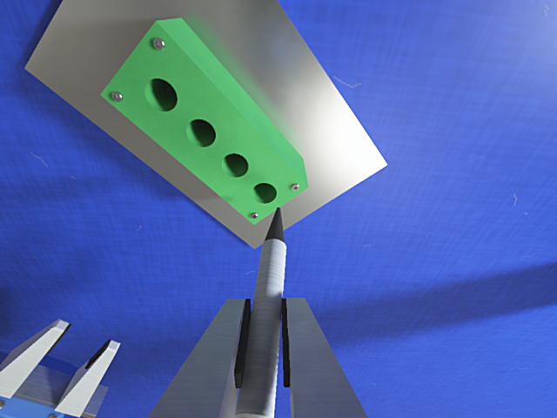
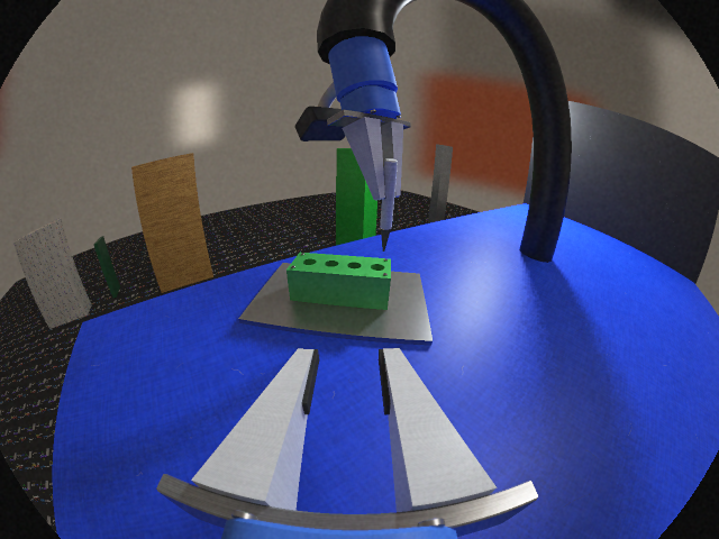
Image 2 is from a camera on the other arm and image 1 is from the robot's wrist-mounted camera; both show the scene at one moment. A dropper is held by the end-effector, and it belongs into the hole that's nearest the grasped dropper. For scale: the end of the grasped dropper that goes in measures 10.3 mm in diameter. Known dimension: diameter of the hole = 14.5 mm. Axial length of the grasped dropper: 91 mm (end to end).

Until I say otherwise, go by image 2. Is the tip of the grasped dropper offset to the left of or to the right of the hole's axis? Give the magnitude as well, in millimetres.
Right, 4.8 mm

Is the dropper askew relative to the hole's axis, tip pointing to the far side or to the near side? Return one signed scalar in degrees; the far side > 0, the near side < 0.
7

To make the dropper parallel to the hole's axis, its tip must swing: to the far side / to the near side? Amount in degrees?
Near side, 7°

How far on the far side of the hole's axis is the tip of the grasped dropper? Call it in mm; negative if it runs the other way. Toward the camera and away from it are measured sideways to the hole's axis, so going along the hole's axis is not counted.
6.4

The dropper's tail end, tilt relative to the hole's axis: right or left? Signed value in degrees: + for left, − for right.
-1
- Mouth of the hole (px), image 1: [264, 193]
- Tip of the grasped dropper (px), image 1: [278, 208]
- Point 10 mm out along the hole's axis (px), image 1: [263, 203]
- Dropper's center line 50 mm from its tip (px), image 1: [268, 292]
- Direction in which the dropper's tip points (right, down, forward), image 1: [0.08, -0.67, 0.74]
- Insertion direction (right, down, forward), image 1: [-0.01, -0.60, 0.80]
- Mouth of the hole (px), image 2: [377, 267]
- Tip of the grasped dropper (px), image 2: [383, 251]
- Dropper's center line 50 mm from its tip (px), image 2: [387, 203]
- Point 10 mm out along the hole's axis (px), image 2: [378, 258]
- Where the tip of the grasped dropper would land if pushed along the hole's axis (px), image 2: [382, 264]
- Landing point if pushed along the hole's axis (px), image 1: [278, 192]

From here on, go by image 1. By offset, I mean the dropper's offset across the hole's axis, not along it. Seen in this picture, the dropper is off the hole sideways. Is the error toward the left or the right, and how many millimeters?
Toward the right, 8.0 mm
